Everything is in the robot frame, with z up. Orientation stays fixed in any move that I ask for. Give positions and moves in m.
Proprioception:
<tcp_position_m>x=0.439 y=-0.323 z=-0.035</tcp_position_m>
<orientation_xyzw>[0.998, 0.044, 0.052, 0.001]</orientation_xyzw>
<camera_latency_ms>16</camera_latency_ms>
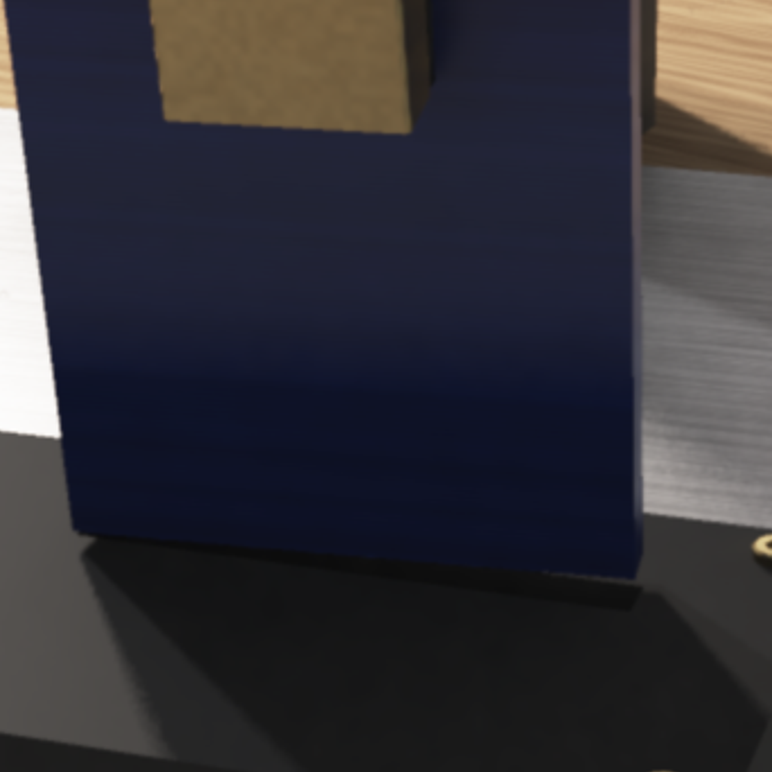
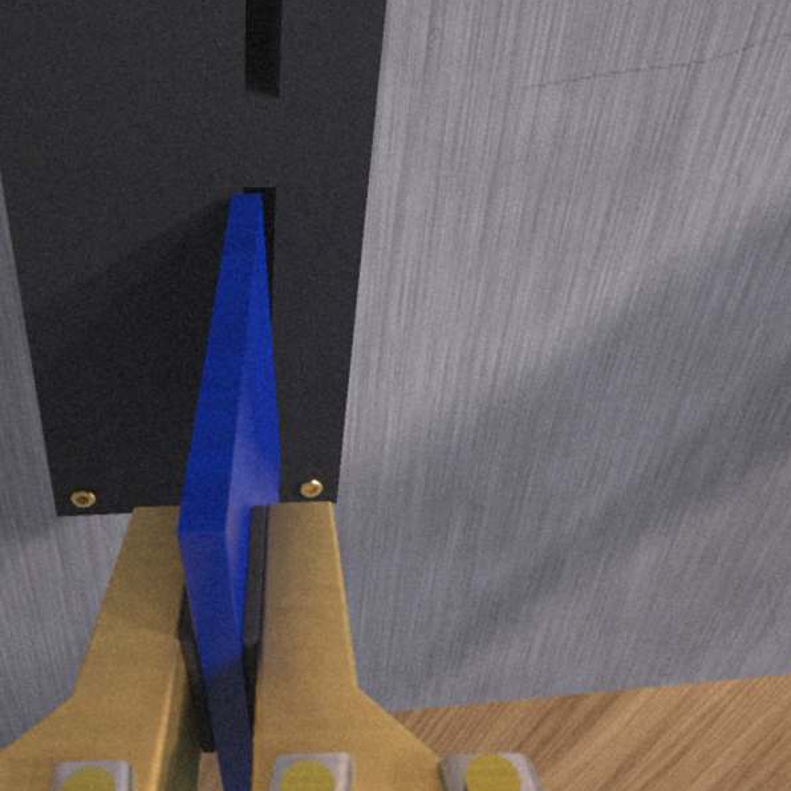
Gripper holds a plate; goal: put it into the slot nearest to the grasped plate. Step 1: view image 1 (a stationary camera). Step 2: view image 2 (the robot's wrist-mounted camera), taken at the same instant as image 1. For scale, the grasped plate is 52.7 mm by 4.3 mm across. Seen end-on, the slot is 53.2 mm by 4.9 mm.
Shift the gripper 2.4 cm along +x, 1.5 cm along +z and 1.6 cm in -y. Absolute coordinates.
x=0.463 y=-0.339 z=-0.020
